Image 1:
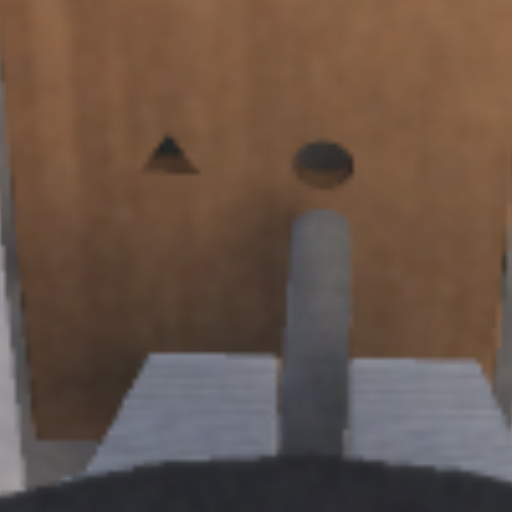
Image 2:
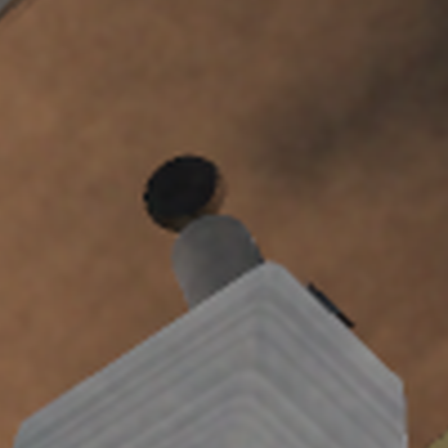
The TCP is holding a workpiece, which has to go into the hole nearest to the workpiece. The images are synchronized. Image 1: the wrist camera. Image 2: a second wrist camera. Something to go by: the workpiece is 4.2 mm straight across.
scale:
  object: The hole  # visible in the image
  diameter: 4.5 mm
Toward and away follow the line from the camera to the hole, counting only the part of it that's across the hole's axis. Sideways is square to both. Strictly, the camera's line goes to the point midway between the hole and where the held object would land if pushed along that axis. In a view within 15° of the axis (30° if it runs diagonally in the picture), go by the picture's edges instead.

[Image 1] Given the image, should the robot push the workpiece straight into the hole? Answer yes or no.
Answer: Yes. It's lined up and straight, so push it straight in.
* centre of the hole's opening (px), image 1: (323,165)
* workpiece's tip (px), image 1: (321,232)
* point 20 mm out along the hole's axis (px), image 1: (313,363)
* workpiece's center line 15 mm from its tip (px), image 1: (314,390)
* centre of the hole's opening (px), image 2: (185,193)
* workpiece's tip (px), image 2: (212,253)
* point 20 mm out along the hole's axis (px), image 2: (276,386)
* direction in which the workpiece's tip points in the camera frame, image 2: [-0.26, -0.23, 0.94]
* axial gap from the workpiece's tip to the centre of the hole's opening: 7.3 mm
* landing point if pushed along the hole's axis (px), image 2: (184,192)
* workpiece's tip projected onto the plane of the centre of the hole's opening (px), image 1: (324,165)
